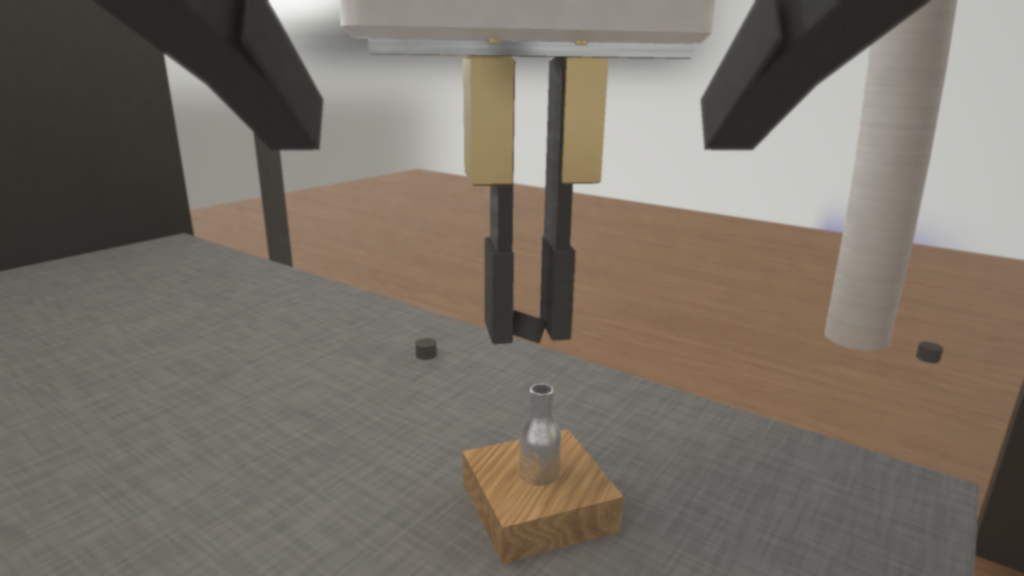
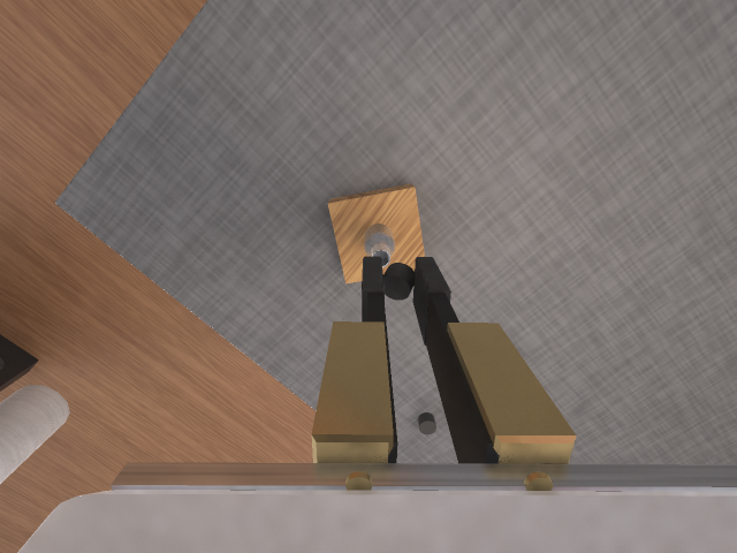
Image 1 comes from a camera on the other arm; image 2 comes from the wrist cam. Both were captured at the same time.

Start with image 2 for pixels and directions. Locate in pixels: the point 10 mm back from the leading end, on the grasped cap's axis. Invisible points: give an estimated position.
(395, 286)

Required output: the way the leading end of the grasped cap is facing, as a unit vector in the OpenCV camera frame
[0.36, -0.59, 0.72]

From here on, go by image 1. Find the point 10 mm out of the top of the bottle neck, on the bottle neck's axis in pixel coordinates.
(542, 370)

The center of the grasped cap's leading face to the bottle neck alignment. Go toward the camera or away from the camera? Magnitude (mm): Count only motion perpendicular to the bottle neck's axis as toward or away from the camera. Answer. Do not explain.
away, 3 mm

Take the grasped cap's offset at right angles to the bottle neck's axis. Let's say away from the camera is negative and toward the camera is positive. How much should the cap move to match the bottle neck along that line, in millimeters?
-3 mm

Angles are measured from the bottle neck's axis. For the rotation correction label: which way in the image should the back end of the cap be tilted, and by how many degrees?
Left, 16.9°

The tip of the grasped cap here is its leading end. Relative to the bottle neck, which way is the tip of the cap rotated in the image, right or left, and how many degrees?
Left, 16.9 degrees

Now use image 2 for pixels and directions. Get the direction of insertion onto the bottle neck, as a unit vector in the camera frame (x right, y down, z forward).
[-0.01, -0.35, 0.94]

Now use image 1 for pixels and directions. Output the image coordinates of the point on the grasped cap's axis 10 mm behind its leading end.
(529, 317)

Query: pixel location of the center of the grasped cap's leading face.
(523, 338)

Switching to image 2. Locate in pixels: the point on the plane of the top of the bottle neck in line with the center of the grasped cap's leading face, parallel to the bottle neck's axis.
(397, 258)

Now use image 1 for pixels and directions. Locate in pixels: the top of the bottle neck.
(541, 389)

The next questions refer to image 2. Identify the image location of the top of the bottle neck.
(381, 258)

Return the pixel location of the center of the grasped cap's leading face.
(401, 274)

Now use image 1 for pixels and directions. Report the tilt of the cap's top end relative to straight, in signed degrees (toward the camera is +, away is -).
-23.1°

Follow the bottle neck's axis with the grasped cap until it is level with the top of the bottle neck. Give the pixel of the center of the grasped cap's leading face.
(521, 391)

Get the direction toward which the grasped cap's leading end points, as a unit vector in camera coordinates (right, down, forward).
[-0.32, 0.95, -0.04]

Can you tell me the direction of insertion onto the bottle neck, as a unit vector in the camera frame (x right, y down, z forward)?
[-0.01, 0.94, 0.34]

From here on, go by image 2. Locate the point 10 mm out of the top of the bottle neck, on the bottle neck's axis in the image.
(381, 264)

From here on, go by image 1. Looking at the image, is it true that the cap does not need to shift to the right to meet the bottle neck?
No

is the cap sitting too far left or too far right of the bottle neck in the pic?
too far left
